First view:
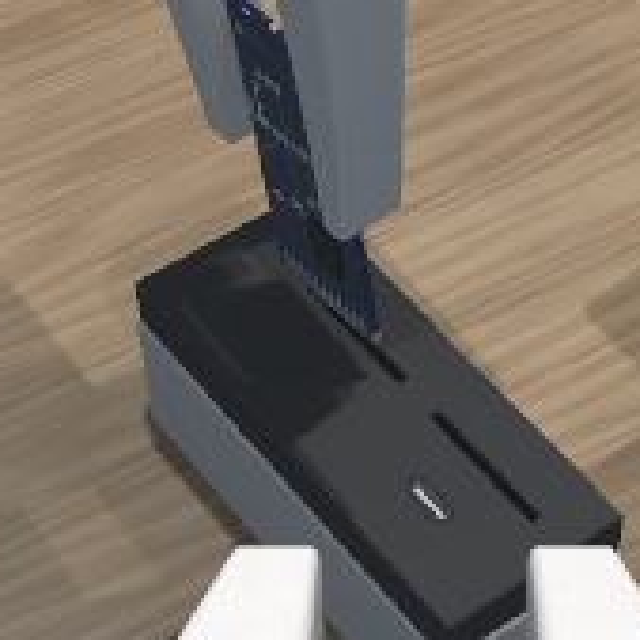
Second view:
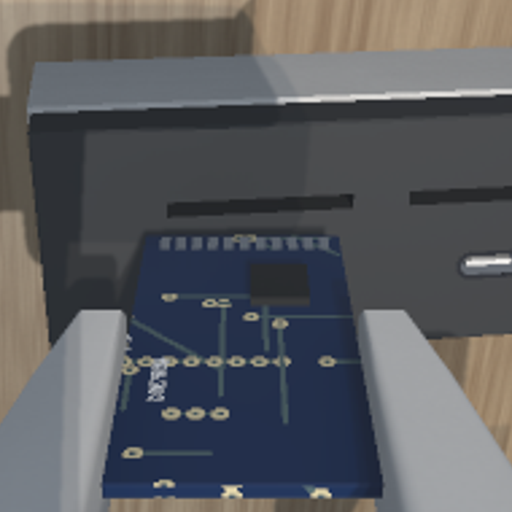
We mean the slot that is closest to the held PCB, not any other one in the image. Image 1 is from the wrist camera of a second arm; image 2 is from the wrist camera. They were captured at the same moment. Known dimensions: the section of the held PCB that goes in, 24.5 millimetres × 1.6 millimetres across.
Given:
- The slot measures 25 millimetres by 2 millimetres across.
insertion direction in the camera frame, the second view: [-0.13, -0.48, 0.87]
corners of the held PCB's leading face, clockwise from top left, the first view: (281, 262), (289, 257), (381, 339), (372, 344)
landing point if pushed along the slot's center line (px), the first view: (331, 325)

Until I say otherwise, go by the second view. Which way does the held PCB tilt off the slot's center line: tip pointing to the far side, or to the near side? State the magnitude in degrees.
0°
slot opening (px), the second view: (261, 205)
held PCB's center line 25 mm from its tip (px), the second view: (242, 341)

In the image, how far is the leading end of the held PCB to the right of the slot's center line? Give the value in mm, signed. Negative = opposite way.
-3.9

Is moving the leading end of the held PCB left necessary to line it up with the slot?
no
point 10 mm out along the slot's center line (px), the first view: (354, 288)
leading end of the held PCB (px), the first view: (330, 300)
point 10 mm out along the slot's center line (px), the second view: (272, 234)

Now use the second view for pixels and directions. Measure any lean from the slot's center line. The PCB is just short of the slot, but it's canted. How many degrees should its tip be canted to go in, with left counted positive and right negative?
+8°

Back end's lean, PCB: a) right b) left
b
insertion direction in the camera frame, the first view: [-0.01, 0.53, 0.85]
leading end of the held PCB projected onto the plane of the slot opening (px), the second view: (236, 223)
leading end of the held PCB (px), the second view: (242, 240)
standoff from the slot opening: 6.0 mm
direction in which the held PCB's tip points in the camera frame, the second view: [0.00, -0.52, 0.85]
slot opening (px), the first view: (355, 331)

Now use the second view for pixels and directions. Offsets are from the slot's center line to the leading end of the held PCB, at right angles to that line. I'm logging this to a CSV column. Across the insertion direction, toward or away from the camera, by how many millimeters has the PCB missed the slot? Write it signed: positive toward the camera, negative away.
-1.2
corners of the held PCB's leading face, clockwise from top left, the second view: (146, 235), (338, 235), (337, 246), (147, 246)
